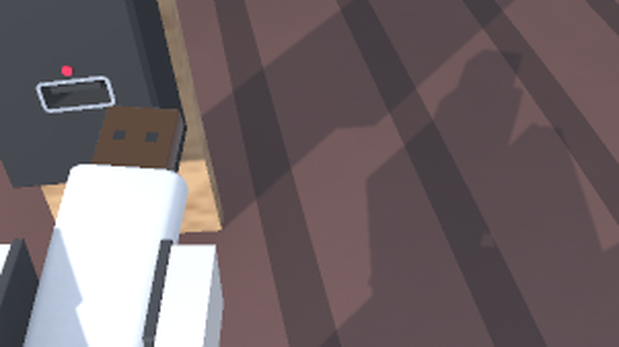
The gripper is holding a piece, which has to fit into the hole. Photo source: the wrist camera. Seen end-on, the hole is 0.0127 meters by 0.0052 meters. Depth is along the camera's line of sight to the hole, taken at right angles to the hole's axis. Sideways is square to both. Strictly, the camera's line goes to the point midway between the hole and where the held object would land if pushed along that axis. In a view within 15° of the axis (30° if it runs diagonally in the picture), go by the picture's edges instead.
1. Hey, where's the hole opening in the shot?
[75, 94]

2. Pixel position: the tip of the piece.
[146, 114]

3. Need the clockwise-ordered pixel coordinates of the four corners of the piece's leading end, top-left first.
[107, 104], [179, 108], [184, 125], [114, 120]

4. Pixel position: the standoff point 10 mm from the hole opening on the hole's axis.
[62, 128]

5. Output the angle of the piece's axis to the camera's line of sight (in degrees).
57

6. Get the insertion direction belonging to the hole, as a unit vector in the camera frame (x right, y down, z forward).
[0.00, -0.69, 0.72]

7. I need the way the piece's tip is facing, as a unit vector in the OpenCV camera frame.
[0.10, -0.87, 0.48]

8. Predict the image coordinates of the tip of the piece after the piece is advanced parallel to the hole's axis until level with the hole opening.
[158, 70]

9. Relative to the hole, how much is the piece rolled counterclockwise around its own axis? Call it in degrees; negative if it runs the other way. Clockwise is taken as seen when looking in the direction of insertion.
-5

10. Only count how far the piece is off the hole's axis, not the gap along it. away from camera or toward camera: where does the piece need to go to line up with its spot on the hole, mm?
away from camera, 10.9 mm

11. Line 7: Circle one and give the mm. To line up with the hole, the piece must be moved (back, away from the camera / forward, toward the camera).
Back, away from the camera, 10.9 mm

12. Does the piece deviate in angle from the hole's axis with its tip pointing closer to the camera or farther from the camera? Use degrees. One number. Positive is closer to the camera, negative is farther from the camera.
18

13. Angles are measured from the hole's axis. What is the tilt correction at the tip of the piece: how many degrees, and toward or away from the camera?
18° away from the camera
